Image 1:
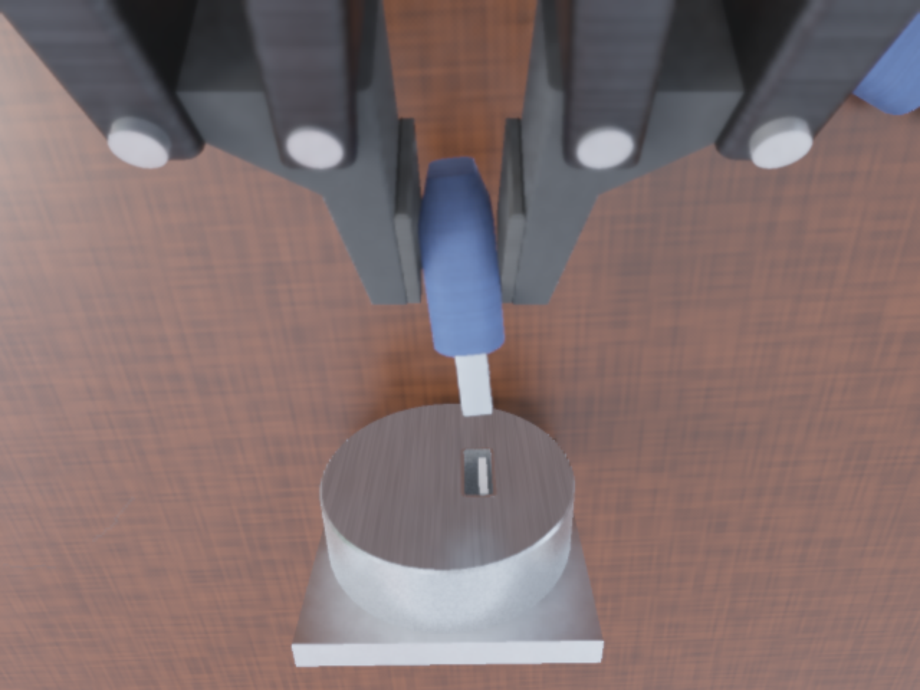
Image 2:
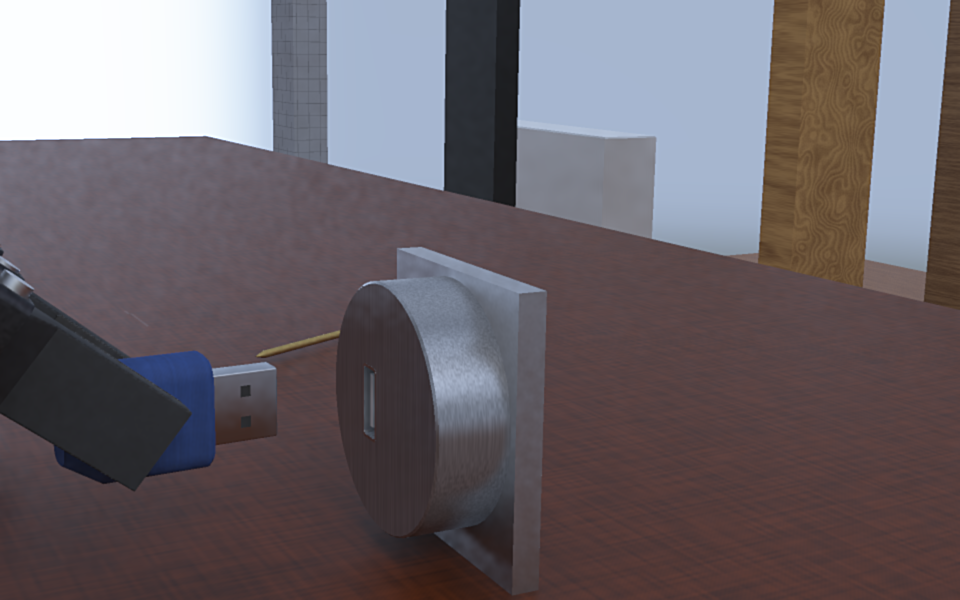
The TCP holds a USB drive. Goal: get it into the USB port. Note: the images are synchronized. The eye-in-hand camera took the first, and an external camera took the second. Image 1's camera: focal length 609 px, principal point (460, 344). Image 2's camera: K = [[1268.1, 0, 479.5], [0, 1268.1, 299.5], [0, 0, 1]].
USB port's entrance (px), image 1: (477, 471)
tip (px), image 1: (476, 394)
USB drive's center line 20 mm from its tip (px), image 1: (463, 277)
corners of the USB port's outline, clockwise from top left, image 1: (463, 449), (490, 449), (493, 494), (464, 495)
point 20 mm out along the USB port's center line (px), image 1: (477, 373)
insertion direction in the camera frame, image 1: [0.02, 0.88, 0.47]
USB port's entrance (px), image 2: (369, 402)
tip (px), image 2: (272, 398)
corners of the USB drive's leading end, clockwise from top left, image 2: (266, 361), (277, 367), (278, 436), (267, 429)
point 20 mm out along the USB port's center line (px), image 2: (260, 415)
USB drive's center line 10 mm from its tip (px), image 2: (216, 406)
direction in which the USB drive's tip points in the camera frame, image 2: [0.84, -0.09, 0.53]
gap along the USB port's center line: 18 mm
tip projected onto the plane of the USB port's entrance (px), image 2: (369, 387)
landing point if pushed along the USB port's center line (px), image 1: (477, 481)
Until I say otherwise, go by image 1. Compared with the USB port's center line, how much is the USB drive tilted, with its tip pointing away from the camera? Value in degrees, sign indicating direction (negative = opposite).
0
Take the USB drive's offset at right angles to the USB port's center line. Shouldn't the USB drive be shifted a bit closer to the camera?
No
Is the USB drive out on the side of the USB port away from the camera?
No
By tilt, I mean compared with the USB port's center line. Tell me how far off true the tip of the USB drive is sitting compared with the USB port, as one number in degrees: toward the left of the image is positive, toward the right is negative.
-5°
